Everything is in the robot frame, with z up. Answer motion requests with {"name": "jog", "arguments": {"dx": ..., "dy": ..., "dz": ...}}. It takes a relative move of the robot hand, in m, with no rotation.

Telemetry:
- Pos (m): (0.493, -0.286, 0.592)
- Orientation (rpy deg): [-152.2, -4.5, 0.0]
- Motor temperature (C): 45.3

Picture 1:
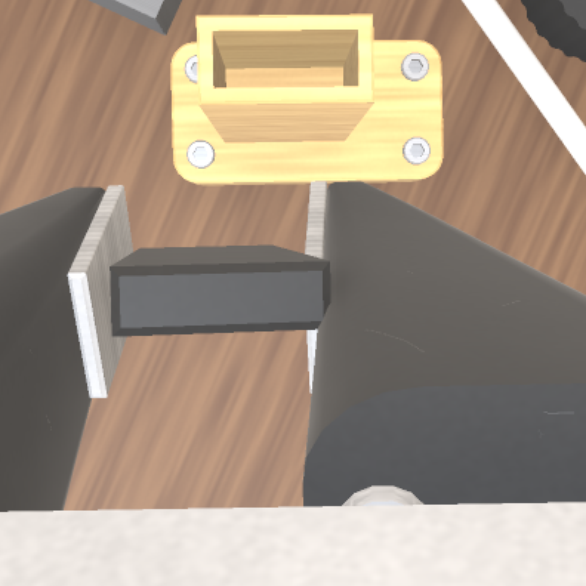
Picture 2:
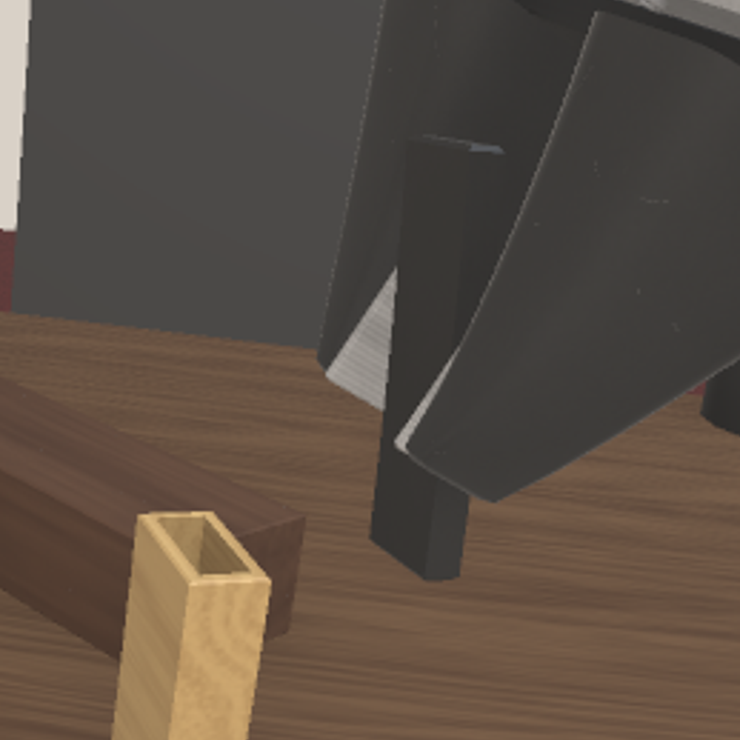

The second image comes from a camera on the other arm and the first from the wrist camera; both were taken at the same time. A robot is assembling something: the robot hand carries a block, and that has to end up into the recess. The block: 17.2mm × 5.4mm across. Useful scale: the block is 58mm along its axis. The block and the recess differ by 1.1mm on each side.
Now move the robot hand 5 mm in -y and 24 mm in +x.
{"name": "jog", "arguments": {"dx": 0.024, "dy": -0.005, "dz": 0.000}}
